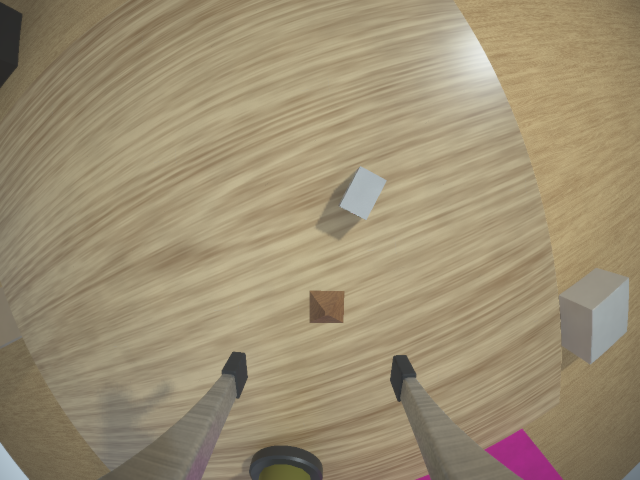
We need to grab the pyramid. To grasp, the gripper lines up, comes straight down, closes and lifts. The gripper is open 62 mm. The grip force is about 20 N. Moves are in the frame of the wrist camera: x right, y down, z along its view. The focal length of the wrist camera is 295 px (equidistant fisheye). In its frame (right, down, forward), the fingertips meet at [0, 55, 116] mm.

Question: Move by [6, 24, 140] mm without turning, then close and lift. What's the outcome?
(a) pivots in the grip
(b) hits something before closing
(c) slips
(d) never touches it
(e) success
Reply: d

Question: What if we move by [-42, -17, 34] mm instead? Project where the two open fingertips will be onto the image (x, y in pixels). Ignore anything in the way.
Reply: [187, 306] and [297, 312]

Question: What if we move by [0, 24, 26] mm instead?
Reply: [261, 385] and [377, 387]

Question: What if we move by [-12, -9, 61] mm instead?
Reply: [249, 311] and [349, 314]

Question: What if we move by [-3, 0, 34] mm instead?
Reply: [257, 339] and [372, 342]
